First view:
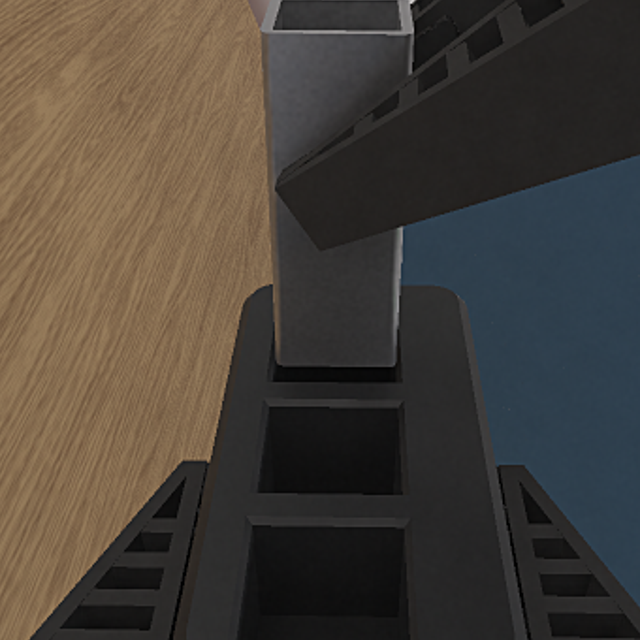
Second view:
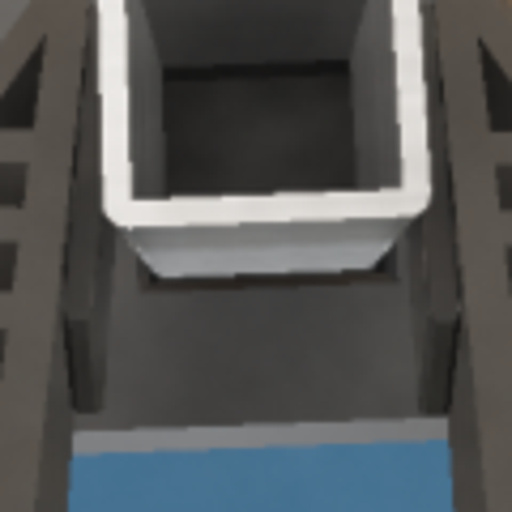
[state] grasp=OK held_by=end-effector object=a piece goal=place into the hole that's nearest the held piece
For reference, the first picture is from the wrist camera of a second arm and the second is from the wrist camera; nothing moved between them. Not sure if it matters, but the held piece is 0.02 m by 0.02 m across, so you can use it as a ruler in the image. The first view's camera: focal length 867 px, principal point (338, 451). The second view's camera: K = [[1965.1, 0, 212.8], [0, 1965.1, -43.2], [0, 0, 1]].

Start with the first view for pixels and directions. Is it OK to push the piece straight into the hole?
Yes. It's lined up and straight, so guide it straight in.
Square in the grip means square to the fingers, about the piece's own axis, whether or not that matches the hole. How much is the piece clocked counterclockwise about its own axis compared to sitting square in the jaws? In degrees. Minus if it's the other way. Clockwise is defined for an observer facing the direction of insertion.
3
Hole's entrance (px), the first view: (335, 345)
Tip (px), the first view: (337, 334)
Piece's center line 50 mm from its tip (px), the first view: (338, 24)
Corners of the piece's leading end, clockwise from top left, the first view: (283, 304), (392, 306), (396, 367), (275, 365)
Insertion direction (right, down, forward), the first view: [0.00, 0.77, 0.64]
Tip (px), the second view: (259, 157)
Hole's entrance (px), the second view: (262, 158)
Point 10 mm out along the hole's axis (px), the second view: (262, 143)
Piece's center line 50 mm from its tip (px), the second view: (260, 63)
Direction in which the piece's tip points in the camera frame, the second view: [0.02, 0.22, 0.98]
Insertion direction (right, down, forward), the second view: [0.02, 0.22, 0.97]
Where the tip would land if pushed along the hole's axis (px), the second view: (259, 161)
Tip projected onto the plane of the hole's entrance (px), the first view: (337, 346)
